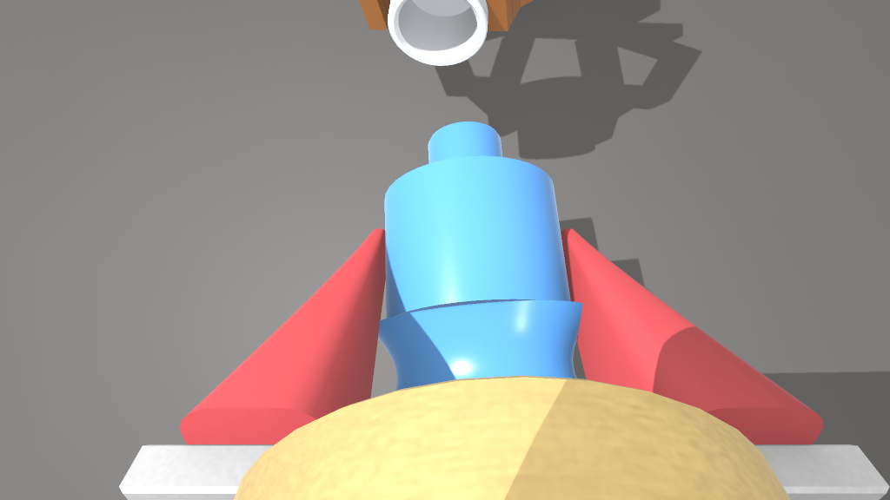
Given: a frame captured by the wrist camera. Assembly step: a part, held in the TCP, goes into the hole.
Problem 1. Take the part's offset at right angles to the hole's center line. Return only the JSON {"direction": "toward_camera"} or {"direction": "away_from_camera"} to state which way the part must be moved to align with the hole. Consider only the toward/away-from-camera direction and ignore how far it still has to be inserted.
{"direction": "toward_camera"}
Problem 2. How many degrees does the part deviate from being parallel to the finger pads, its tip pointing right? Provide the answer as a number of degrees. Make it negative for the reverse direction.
-3
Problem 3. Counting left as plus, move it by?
9.4 mm
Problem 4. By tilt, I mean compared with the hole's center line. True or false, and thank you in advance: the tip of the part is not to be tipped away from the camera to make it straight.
False
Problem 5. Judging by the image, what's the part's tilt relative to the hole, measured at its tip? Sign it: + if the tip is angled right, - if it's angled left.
-8°
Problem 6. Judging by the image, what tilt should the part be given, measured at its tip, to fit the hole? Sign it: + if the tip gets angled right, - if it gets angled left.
8°
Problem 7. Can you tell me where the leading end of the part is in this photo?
(464, 142)
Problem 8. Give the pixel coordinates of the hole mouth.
(437, 28)
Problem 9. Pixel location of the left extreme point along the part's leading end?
(429, 142)
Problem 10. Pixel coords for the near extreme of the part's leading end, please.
(467, 121)
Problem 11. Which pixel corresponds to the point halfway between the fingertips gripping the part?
(472, 244)
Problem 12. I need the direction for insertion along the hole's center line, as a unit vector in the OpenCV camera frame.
[0.08, -0.91, 0.40]
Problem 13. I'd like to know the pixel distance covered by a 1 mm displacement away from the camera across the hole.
3.3
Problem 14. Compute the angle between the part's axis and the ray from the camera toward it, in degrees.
58
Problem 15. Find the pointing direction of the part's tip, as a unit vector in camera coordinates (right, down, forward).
[-0.06, -0.94, 0.33]
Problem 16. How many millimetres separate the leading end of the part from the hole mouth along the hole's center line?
23.8 mm
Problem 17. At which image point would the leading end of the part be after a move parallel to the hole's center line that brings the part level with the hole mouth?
(469, 71)
